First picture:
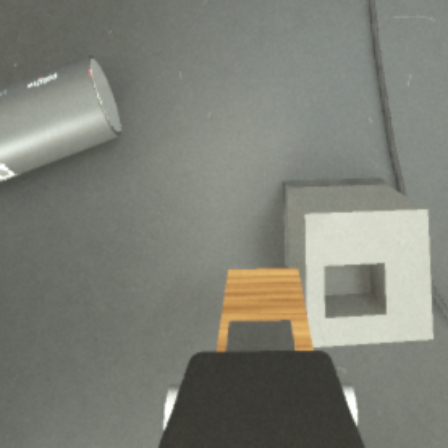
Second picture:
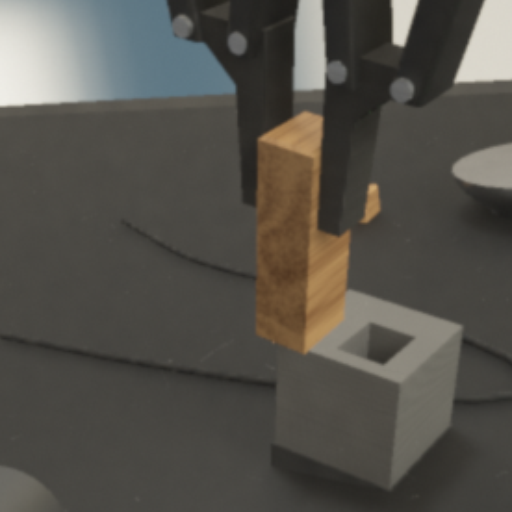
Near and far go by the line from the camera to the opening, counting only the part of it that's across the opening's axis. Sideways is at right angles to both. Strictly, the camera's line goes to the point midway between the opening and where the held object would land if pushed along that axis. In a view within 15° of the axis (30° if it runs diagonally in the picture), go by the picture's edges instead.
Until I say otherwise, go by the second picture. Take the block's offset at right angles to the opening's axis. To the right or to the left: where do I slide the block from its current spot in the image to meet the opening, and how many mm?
To the right, 21.0 mm
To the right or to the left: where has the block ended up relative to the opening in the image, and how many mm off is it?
To the left, 21.0 mm
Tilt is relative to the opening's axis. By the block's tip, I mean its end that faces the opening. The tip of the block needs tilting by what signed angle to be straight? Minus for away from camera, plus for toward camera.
+6°
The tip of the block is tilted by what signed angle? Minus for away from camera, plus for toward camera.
-6°
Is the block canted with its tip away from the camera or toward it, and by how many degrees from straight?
Tip away from the camera, 6°
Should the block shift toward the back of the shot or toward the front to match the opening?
Toward the back
